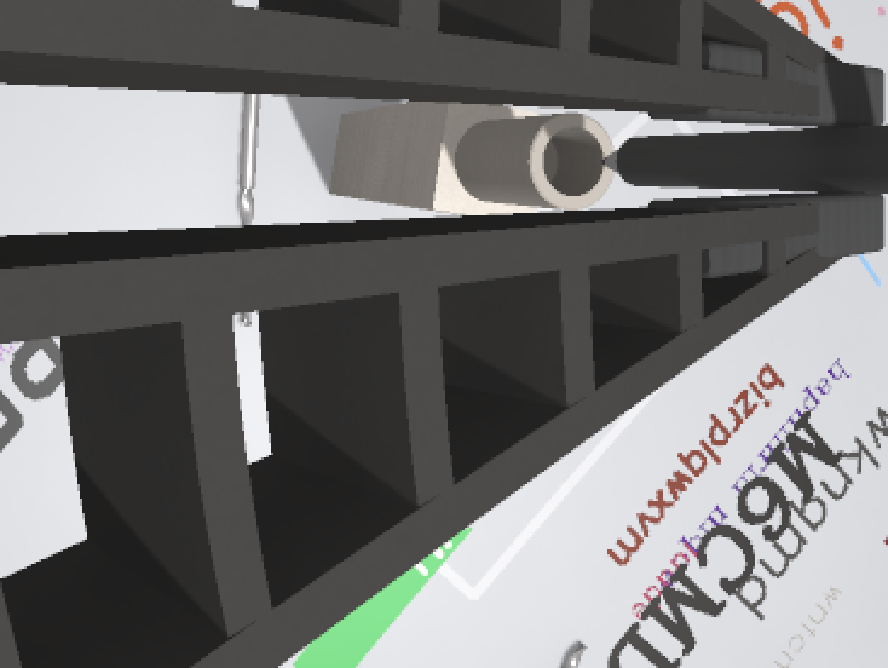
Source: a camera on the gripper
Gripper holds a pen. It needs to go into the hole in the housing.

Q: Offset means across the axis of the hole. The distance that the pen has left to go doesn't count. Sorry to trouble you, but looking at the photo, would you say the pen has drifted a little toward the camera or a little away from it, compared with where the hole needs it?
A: away

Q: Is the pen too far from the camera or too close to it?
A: Too far from the camera, by 1 mm.
